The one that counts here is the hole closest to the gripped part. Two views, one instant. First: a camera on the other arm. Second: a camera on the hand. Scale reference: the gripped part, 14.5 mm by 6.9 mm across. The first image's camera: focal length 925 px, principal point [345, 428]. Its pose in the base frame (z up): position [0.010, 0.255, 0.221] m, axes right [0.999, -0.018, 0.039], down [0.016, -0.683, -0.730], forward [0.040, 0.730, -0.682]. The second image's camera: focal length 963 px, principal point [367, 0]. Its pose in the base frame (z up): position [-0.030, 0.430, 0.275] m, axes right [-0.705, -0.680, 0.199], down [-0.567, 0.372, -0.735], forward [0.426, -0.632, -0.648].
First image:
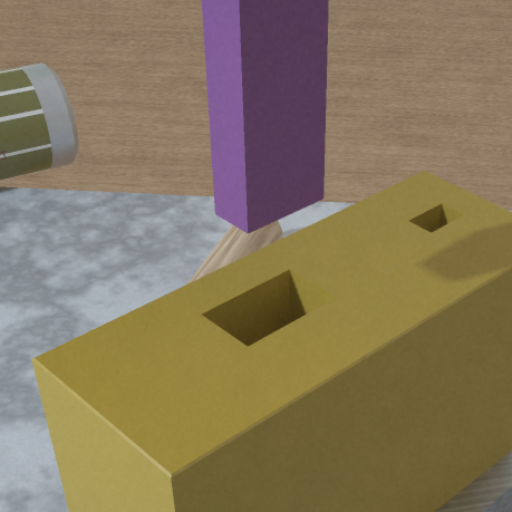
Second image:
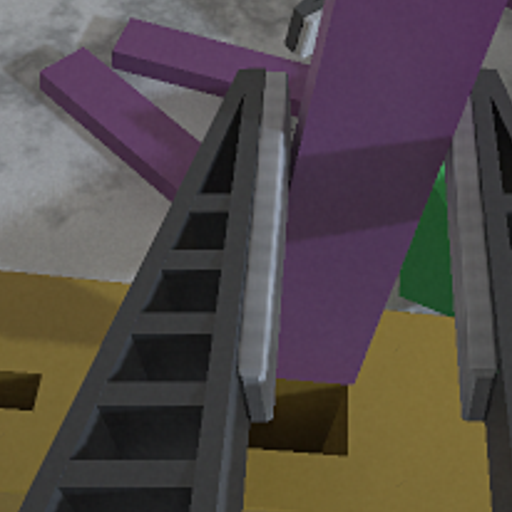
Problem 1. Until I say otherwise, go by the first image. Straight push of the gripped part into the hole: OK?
Yes. It's lined up and straight, so slide it straight in.
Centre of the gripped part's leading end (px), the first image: [270, 207]
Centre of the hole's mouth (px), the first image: [269, 305]
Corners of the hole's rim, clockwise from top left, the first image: [201, 314], [289, 269], [336, 297], [247, 346]
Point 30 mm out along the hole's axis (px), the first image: [265, 120]
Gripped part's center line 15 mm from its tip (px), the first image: [268, 105]
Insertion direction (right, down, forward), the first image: [-0.04, 0.73, 0.68]
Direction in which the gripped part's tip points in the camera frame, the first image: [-0.04, 0.73, 0.68]
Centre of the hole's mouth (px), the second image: [286, 413]
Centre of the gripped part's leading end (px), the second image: [300, 356]
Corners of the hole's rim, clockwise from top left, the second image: [226, 373], [348, 384], [347, 456], [219, 446]
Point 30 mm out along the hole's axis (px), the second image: [320, 305]
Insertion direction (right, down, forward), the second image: [-0.20, 0.74, 0.65]
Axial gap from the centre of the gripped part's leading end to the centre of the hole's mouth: 17 mm
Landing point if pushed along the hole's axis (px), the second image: [282, 413]
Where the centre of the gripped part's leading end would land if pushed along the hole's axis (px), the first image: [272, 304]
